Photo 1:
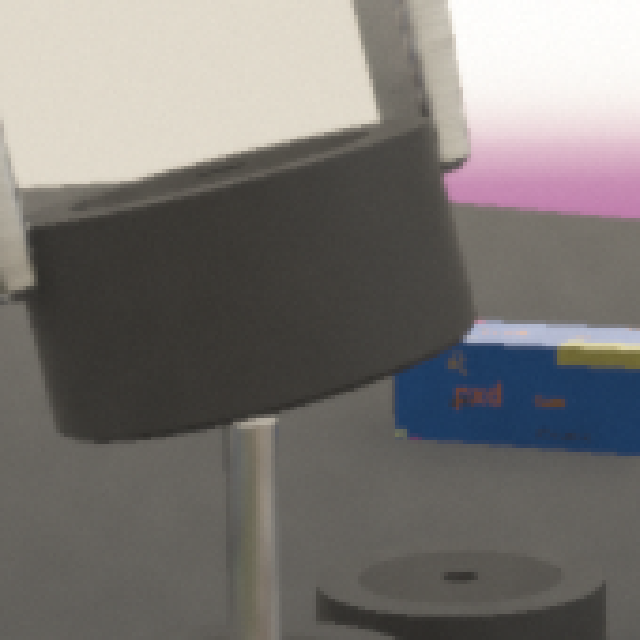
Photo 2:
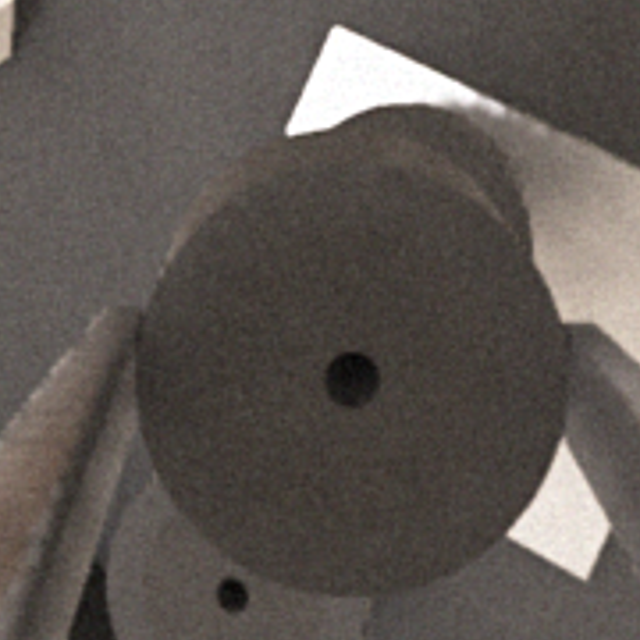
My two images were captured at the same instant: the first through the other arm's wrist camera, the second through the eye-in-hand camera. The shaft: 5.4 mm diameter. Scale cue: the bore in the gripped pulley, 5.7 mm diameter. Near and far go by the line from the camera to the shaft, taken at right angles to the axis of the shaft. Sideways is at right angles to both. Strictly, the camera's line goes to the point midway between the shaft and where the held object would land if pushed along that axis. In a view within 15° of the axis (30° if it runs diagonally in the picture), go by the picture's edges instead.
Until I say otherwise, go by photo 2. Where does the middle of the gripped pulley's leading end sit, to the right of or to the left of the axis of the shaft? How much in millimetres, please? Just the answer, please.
left, 2.1 mm

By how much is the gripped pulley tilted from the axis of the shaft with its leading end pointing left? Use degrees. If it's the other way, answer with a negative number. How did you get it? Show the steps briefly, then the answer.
Leading end at (342, 306)
20 mm back along its center line: (351, 374)
If it were straight, that would be at (312, 356)
The difference has a component of 43.5 px right
At about 10.07 px/mm, that's 43.5 / 10.07 = 4.3 mm
Its tail end leans asin(4.3 / 20) = 12° that way, so its leading end points left
So: +12
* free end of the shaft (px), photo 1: (250, 421)
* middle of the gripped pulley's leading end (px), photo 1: (270, 375)
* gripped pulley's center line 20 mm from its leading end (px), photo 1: (223, 183)
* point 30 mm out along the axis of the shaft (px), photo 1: (245, 125)
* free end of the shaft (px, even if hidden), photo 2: (359, 312)
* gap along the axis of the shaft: 4.8 mm
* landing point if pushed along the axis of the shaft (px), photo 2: (348, 296)
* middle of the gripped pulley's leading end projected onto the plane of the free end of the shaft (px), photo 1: (271, 422)

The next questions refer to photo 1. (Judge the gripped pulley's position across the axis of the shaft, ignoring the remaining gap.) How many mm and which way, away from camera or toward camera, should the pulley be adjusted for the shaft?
1.1 mm away from the camera.
